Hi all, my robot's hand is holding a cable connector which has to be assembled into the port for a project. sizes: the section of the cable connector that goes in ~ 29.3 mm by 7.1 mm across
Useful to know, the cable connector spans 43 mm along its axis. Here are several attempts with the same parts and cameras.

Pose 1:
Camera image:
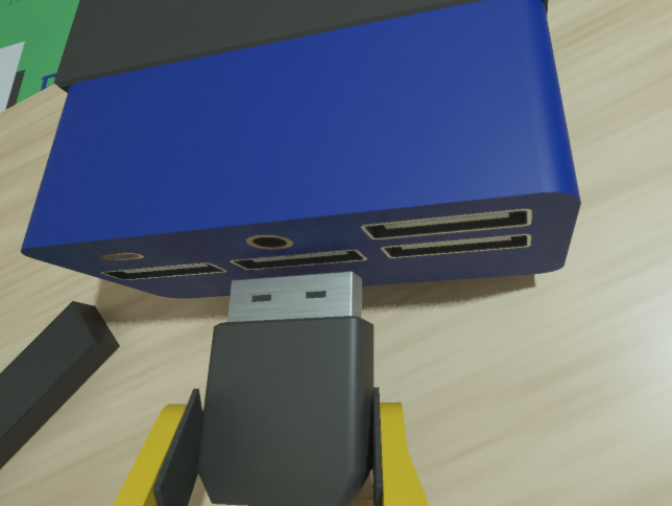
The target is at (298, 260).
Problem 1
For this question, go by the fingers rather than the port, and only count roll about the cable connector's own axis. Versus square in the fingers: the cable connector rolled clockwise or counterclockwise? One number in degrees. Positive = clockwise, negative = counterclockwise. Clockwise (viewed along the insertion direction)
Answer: -18

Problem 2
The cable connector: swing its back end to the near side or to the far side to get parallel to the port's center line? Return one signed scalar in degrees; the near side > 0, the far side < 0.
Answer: 0
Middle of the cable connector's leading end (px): (296, 279)
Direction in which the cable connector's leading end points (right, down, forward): [-0.01, -0.92, 0.39]

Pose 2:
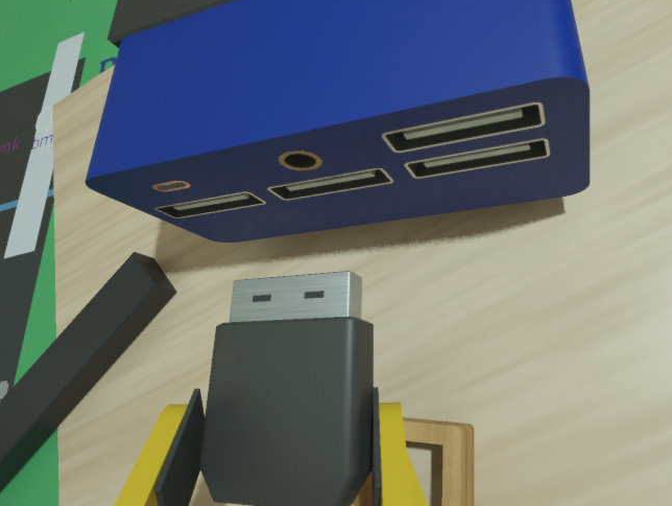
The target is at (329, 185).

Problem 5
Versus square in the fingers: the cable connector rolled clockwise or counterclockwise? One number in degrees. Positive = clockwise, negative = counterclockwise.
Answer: -22

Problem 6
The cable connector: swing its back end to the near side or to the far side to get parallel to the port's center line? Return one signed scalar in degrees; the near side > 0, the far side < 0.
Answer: 1
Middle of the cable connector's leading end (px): (296, 278)
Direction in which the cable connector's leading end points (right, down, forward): [0.00, -0.93, 0.37]

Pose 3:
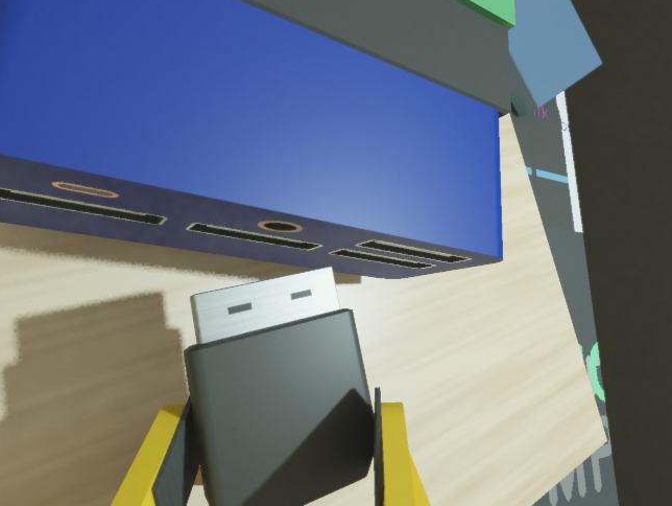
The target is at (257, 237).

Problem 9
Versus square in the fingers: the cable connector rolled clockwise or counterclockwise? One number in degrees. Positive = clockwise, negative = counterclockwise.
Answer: 25

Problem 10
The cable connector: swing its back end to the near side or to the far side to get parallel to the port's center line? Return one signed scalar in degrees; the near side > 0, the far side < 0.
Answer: 5
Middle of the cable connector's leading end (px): (263, 280)
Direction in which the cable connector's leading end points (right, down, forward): [-0.21, -0.96, 0.16]

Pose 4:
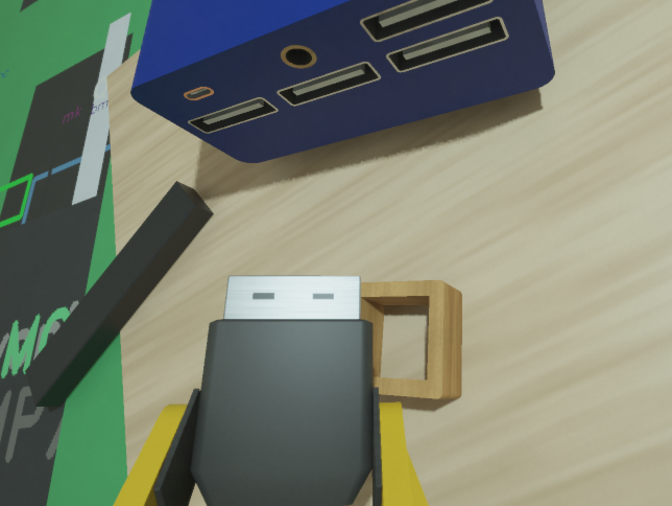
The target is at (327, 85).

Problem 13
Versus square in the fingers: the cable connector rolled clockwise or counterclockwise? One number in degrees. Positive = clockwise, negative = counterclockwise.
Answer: 0

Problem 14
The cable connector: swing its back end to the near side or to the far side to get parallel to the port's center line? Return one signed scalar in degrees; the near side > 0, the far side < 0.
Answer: 0
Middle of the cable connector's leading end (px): (296, 279)
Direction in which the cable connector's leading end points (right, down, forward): [-0.01, -0.92, 0.39]
